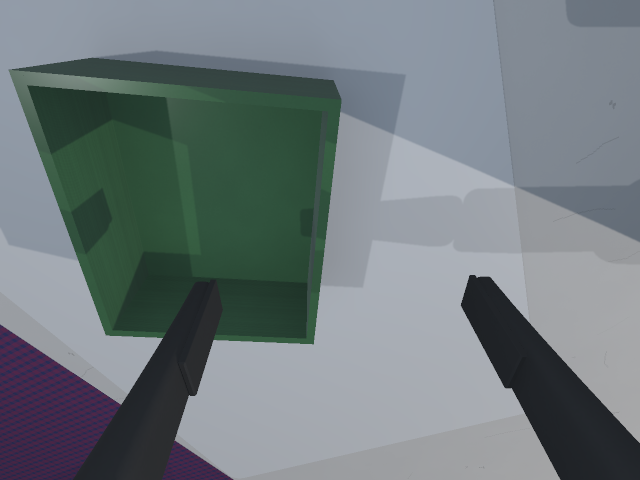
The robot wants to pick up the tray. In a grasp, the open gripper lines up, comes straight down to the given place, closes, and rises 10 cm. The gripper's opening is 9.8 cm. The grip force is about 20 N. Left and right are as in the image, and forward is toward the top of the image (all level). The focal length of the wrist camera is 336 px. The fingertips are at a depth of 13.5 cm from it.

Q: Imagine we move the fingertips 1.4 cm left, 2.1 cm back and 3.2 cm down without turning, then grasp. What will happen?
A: It's held firmly, and lifts cleanly.

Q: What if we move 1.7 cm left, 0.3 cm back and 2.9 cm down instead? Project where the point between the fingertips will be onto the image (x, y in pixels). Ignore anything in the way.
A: (301, 257)

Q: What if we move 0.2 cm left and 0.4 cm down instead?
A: (336, 286)

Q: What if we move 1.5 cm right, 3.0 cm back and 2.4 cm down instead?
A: (365, 305)

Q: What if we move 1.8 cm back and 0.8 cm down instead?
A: (339, 310)

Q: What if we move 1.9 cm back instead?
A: (341, 326)

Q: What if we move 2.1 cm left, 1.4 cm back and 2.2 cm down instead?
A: (294, 284)

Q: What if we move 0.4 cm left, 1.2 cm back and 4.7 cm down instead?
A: (328, 249)
